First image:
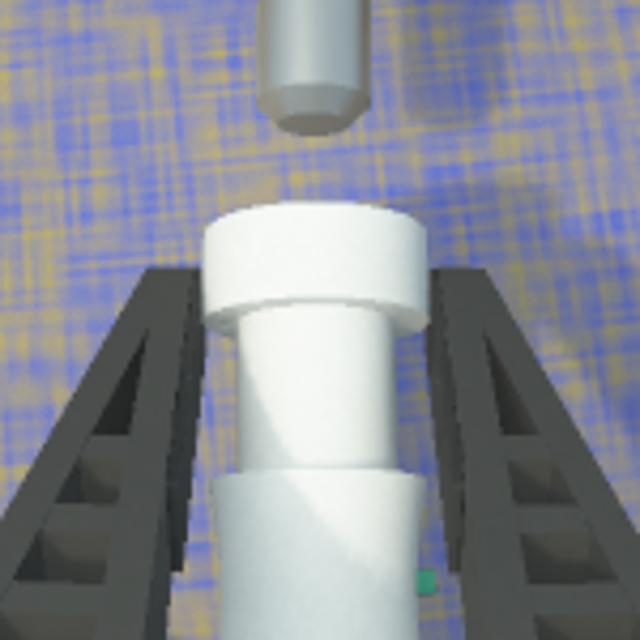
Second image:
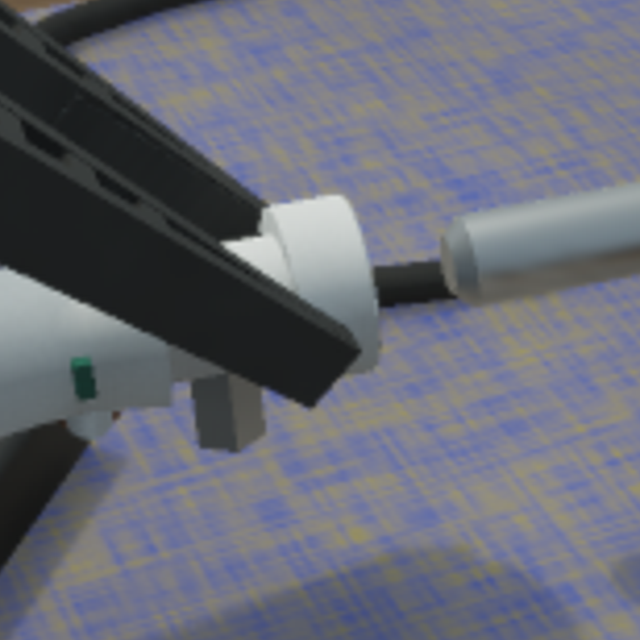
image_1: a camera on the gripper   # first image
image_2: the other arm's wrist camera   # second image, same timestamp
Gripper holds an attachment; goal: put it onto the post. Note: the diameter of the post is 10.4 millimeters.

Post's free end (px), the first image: x=313, y=124
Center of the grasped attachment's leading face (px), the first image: x=315, y=233
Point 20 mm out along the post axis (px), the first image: x=314, y=344
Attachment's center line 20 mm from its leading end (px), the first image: x=317, y=460
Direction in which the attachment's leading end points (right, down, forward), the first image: [-0.02, -0.92, 0.39]
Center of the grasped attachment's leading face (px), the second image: x=357, y=282
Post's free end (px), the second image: x=447, y=264
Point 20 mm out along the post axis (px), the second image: x=265, y=299
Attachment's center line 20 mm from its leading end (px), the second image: x=170, y=318
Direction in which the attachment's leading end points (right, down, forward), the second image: [0.91, -0.20, 0.36]
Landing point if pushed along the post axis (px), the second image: x=448, y=265
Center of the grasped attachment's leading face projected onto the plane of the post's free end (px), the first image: x=315, y=124
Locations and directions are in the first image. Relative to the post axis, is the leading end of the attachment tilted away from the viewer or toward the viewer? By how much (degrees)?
0.0 degrees
